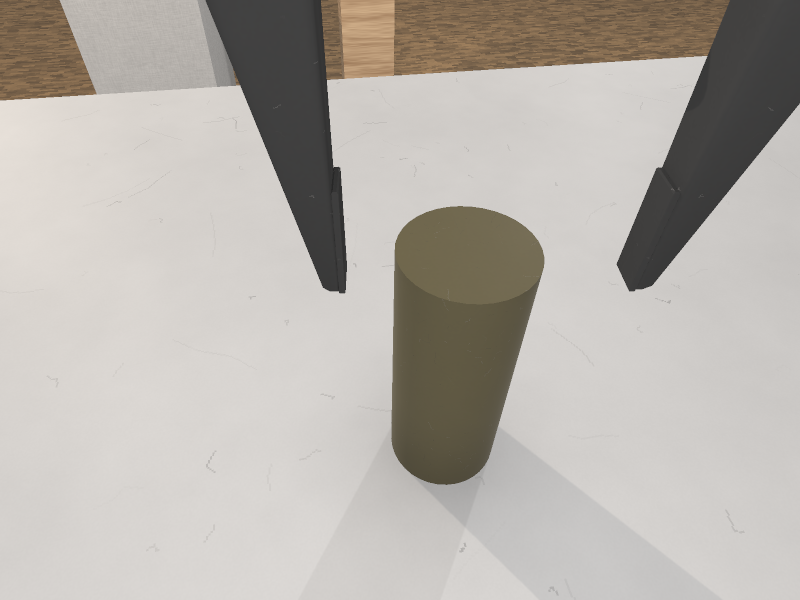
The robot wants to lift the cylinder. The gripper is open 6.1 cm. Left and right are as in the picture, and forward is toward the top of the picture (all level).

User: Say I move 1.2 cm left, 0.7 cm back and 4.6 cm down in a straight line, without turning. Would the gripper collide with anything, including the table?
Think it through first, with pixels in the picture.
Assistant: Path of the gripper's tip: (485, 279) to (422, 419)
Height above the table: 10.2 cm to 5.5 cm
Nothing is in the way.
Answer: No.
